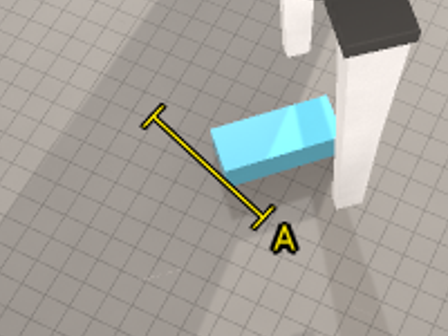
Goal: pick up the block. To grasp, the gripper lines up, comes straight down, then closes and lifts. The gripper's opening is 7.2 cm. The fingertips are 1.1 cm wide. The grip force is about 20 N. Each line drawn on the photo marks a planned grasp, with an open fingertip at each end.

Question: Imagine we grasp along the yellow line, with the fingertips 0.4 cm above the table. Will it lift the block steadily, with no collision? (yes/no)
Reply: no
